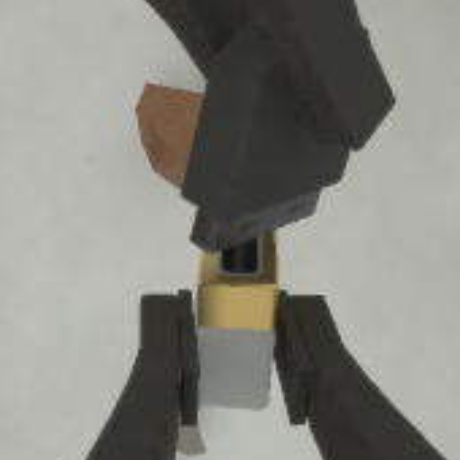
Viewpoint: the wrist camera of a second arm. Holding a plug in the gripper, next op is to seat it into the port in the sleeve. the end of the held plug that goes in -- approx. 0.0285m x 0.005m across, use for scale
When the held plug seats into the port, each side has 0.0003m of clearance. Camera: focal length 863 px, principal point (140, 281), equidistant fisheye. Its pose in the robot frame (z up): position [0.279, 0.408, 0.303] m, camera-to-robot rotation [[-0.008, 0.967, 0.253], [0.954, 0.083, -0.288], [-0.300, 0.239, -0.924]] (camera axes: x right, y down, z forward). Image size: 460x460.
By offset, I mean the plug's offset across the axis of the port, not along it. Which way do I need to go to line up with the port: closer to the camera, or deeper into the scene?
Deeper into the scene.
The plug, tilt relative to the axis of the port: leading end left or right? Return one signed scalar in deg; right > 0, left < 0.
-12
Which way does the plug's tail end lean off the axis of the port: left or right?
Right
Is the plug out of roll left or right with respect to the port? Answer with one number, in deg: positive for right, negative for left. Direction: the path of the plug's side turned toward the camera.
-37
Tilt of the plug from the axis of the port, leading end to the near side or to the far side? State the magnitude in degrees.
0°
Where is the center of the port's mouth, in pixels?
(240, 229)
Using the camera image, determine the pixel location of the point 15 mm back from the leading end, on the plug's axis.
(280, 139)
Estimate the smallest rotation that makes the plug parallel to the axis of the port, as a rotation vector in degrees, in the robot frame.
[3, 2, 11]
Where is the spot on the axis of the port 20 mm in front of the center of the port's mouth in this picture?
(245, 111)
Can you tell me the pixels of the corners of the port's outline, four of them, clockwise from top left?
(226, 192), (258, 193), (257, 274), (219, 272)
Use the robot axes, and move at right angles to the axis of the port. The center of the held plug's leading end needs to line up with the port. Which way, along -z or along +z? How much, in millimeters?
-z, 3 mm
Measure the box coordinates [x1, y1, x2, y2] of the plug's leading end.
[185, 201, 316, 256]
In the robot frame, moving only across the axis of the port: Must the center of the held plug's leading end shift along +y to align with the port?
No
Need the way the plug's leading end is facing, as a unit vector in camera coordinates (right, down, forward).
[-0.19, 0.84, 0.52]
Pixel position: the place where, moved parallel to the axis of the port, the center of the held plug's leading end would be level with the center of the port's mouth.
(255, 239)
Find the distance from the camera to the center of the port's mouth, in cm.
14.0 cm
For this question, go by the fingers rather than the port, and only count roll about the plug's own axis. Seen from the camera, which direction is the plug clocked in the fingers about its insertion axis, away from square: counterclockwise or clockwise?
counterclockwise
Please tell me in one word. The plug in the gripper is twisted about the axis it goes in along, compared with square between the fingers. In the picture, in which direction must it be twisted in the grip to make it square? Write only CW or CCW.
CW
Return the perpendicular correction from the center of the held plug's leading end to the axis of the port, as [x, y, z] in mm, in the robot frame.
[-0.9, -2.9, -2.7]
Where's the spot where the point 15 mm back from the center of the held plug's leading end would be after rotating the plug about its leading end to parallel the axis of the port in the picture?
(260, 136)
